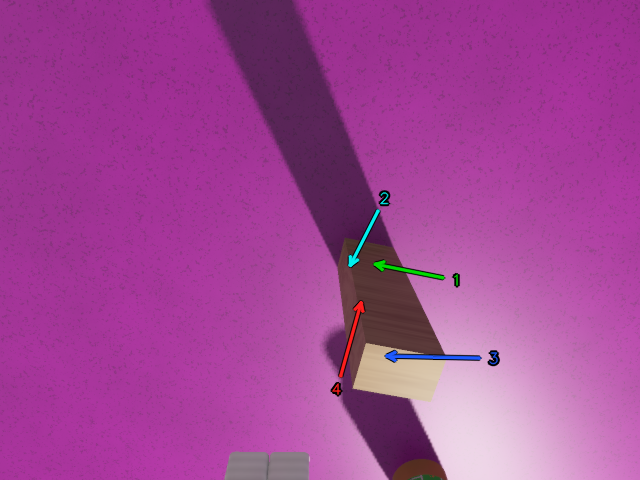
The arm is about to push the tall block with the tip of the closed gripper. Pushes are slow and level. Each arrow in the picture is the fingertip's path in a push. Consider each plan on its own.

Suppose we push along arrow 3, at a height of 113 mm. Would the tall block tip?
Yes.

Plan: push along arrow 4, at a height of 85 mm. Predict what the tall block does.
It starts to tip over.
